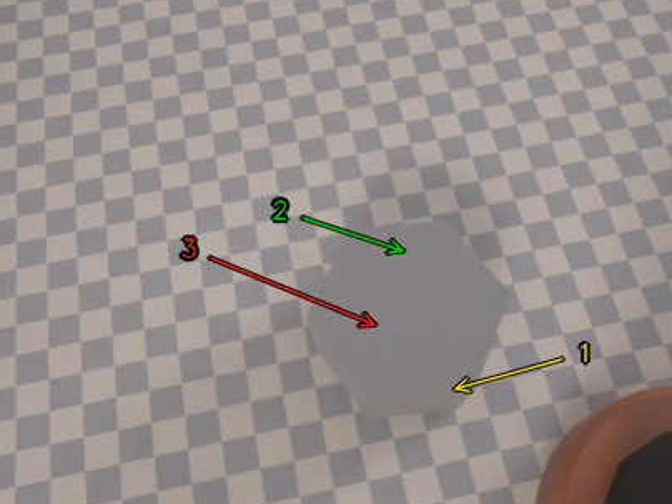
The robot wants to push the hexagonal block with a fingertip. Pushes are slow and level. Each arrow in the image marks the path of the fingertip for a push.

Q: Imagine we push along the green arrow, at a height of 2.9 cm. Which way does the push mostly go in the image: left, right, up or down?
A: right

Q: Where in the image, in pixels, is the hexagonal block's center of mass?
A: (405, 323)

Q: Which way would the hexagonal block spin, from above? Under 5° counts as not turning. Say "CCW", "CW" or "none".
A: CW
